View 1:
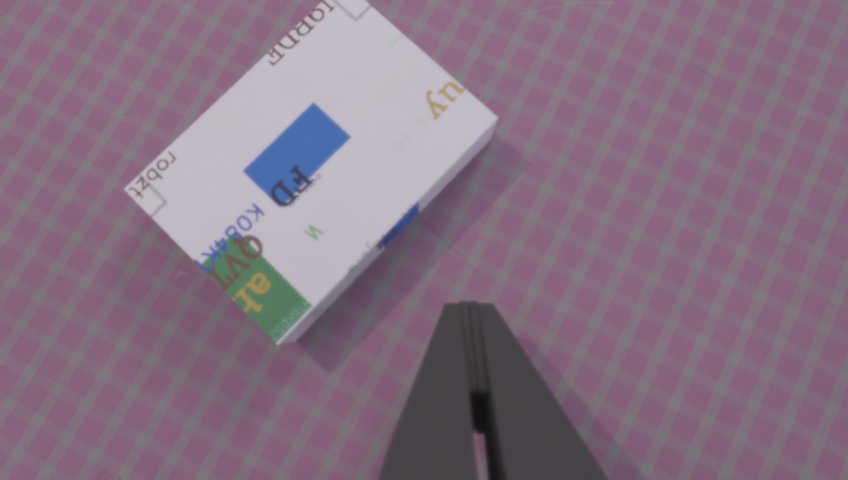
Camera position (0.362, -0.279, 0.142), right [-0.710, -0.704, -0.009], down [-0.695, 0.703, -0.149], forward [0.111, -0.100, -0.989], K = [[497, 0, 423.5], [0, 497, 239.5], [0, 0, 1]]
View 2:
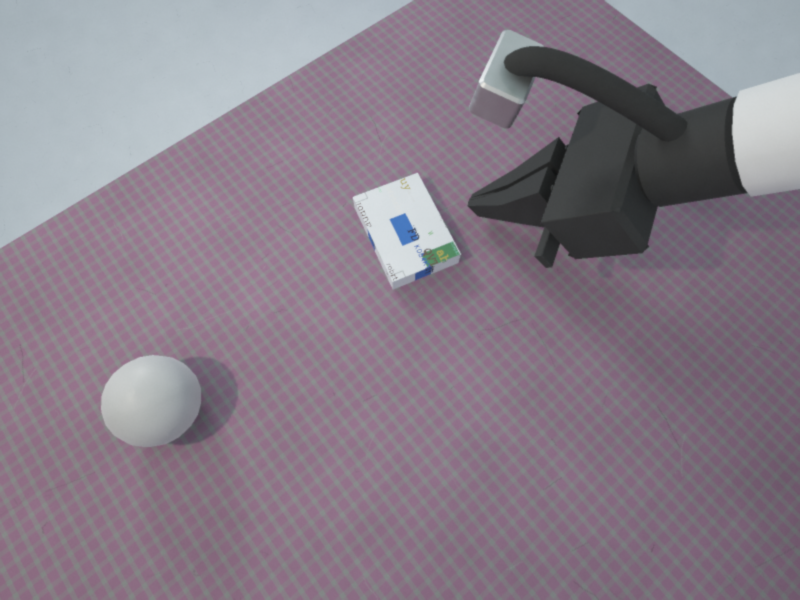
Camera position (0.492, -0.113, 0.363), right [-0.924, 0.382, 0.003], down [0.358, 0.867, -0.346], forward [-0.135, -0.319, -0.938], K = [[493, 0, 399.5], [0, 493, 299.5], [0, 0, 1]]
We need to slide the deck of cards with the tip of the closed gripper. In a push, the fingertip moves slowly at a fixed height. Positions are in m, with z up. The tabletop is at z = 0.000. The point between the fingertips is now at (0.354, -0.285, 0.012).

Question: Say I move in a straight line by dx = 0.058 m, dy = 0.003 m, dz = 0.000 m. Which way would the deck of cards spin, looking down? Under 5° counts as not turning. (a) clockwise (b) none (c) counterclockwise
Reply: a
